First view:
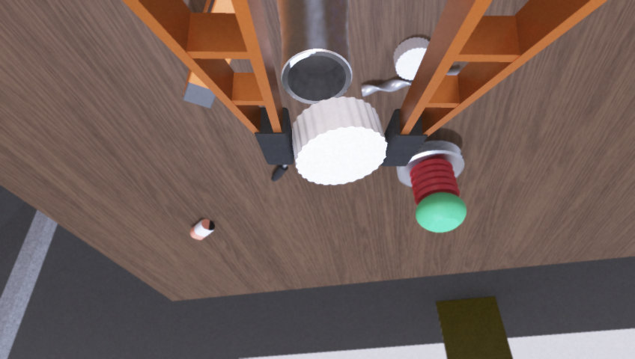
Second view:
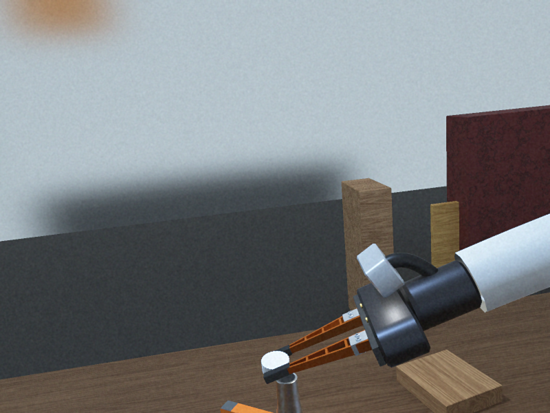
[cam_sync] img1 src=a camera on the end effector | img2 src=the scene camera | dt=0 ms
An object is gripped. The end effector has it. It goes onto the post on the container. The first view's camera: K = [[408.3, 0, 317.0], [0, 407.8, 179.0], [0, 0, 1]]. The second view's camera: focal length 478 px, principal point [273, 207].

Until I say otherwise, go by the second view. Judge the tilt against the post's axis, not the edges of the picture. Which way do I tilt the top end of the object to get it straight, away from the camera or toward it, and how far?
Away from the camera, 7 degrees
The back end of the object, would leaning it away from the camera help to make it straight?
Yes
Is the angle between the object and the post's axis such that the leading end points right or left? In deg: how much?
right, 1°
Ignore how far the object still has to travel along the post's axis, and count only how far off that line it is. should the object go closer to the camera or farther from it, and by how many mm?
farther from the camera, 4.5 mm
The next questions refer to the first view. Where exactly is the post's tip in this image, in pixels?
[316, 79]
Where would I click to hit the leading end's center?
[335, 129]
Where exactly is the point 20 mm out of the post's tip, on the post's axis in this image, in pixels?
[319, 128]
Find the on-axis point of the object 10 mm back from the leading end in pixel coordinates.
[341, 154]
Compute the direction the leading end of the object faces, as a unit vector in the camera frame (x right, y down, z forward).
[-0.16, -0.82, 0.56]
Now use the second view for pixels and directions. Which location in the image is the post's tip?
[286, 377]
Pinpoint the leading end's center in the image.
[276, 369]
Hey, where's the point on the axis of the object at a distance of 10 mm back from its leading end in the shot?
[275, 361]
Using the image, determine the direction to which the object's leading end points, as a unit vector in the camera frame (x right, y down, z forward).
[0.10, 0.93, 0.35]
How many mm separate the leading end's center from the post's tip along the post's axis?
12.7 mm
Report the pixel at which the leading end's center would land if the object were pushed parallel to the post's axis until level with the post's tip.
[277, 380]
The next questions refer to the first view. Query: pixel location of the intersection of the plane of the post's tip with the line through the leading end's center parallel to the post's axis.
[332, 99]
